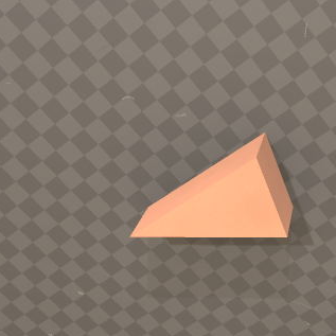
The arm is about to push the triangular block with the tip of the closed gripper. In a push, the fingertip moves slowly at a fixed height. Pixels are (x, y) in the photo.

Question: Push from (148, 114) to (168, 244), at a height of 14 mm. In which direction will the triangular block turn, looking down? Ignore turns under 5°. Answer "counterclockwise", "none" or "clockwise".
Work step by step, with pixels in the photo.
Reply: In the photo, it goes mostly down.
The center of mass is at (229, 196).
The push's line passes left of the center of mass.
Pushing down, left of the center of mass, turns it counterclockwise.
Answer: counterclockwise
